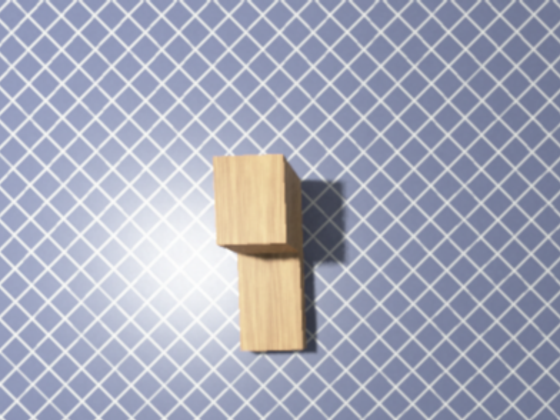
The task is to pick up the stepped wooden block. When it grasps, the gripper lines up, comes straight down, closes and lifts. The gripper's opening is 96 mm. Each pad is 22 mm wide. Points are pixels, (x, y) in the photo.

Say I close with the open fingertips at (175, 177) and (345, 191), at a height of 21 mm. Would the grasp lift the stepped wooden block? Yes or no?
Yes
